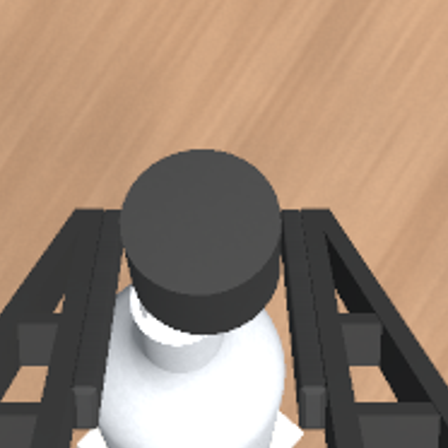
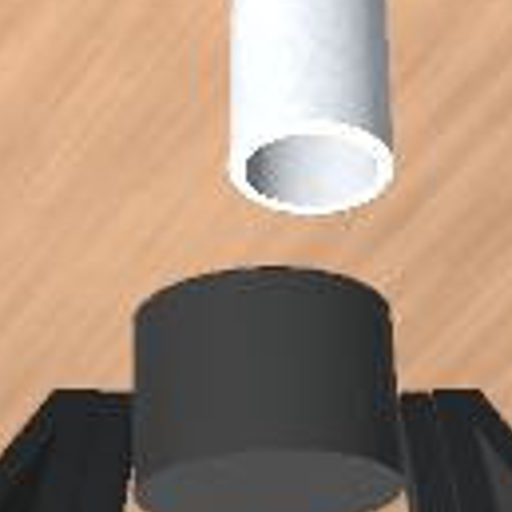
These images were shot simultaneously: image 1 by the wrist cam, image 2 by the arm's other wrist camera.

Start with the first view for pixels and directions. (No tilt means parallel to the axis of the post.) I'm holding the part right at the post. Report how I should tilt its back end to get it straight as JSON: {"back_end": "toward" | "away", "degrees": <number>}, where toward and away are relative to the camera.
{"back_end": "toward", "degrees": 7}
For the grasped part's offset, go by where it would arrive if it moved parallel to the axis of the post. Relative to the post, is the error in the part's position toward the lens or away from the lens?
Away from the lens
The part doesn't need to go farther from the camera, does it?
No, it doesn't.
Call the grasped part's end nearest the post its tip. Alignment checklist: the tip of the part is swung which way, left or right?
right
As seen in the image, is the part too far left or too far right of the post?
Too far right
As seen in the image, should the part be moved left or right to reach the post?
Left
